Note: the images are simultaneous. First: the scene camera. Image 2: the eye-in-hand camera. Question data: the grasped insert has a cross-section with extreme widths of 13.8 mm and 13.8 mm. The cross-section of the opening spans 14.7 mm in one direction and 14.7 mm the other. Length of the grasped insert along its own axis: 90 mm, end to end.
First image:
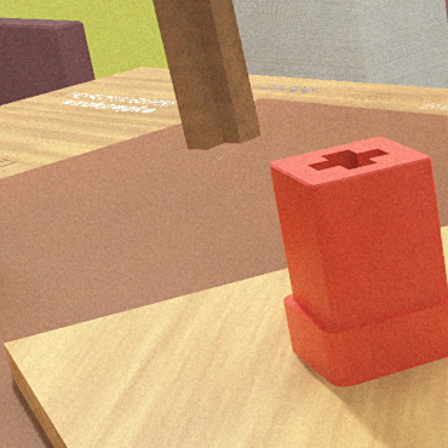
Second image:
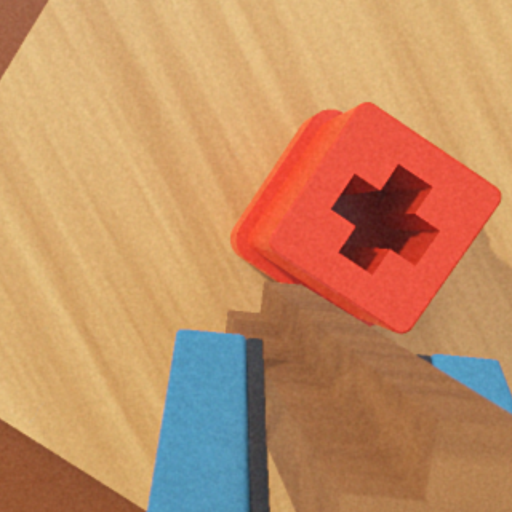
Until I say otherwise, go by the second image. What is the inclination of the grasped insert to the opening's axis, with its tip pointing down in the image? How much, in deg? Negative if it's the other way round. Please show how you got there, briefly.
Tip at (276, 333)
50 mm back along its center line: (337, 404)
If it were straight, that would be at (351, 389)
The difference has a component of 14.8 px down in the image
At about 10.96 px/mm, that's 14.8 / 10.96 = 1.4 mm
Its rear end leans asin(1.4 / 50) = 2° that way, so its tip points up in the image
Answer: -2
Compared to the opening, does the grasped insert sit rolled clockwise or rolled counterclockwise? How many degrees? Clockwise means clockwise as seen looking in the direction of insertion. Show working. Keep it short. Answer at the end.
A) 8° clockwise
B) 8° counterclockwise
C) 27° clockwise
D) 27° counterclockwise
Across its tip, its midline runs from (269, 382) to (282, 282)
Matched to the opening, that would run from (247, 375) to (305, 291)
So it's rolled about 27° counterclockwise
Answer: D
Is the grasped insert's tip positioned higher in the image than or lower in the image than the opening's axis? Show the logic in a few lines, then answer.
Tip at (276, 333), opening at (385, 220)
Gap along the axis ≈ 7.9 mm
Pushed straight in, it lands at (268, 327)
Its miss has a component of 108.1 px down in the image
Scale that way ≈ 7.05 px/mm
Offset = 108.1 / 7.05 = 15.3 mm
Answer: Lower
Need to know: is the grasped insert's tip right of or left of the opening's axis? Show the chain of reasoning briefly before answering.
Tip at (276, 333), opening at (385, 220)
Gap along the axis ≈ 7.9 mm
Pushed straight in, it lands at (268, 327)
Its miss has a component of 112.5 px left
Scale that way ≈ 7.05 px/mm
Offset = 112.5 / 7.05 = 16.0 mm
Answer: Left
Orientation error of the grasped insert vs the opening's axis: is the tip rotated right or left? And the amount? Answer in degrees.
Right, 1°
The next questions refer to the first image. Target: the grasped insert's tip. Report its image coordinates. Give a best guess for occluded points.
(224, 138)
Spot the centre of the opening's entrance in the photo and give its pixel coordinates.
(348, 159)
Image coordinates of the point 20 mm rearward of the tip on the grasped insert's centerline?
(199, 30)
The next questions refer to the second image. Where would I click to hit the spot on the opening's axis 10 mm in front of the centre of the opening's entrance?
(403, 219)
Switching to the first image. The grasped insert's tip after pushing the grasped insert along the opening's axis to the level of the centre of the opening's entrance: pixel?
(232, 179)
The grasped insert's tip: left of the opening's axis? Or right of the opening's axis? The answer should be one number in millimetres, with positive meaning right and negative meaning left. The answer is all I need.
-22.1
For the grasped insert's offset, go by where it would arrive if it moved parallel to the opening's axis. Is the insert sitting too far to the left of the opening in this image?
Yes
